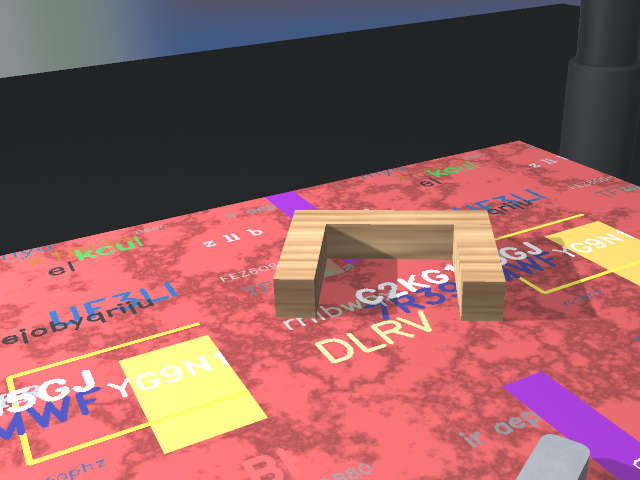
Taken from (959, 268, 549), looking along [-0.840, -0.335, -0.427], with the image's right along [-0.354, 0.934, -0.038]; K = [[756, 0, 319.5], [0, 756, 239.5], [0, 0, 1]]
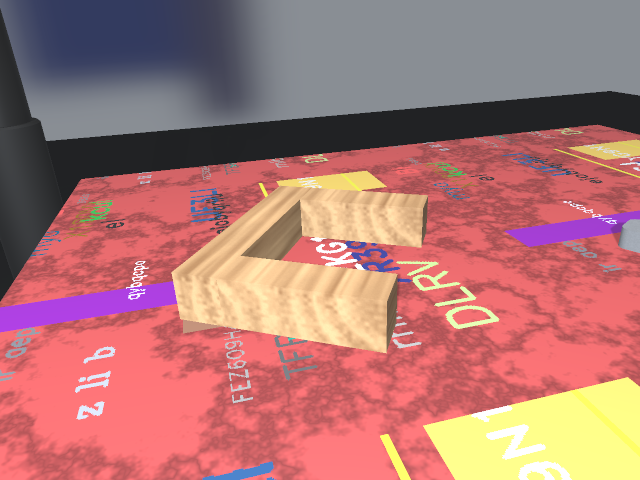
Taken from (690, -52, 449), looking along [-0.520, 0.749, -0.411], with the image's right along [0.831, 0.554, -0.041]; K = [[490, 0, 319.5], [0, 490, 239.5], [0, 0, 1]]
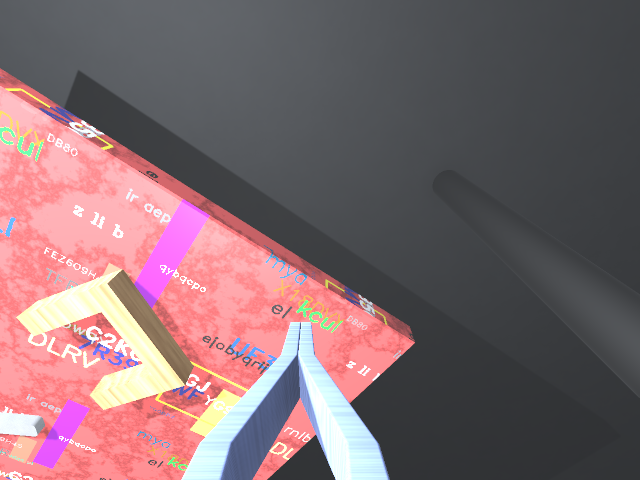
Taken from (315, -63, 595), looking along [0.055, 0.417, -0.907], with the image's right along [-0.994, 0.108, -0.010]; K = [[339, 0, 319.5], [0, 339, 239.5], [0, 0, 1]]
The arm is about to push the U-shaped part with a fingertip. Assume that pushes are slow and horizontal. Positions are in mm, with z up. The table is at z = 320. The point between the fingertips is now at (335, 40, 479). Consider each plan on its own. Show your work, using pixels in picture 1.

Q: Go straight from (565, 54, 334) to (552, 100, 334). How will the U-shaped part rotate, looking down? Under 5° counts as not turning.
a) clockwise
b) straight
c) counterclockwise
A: Center of mass: (389, 252)
Path: (240, 250) to (312, 251)
Looking along the push, its line passes 1 mm right of the center of mass.
That leaves almost no lever to turn it.
Answer: b

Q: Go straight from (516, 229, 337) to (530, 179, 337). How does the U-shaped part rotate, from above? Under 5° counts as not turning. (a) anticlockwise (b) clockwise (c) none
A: Center of mass: (389, 252)
Path: (524, 246) to (441, 246)
The line of the push goes through the center of mass.
That leaves almost no lever to turn it.
Answer: c

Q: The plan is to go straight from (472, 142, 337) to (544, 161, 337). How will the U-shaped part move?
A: Center of mass: (389, 252)
Path: (406, 206) to (407, 252)
Looking along the push, its line passes 12 mm left of the center of mass.
Pushing on the left turns it clockwise.
Answer: It slides, and turns clockwise by about 25° (seen from above).
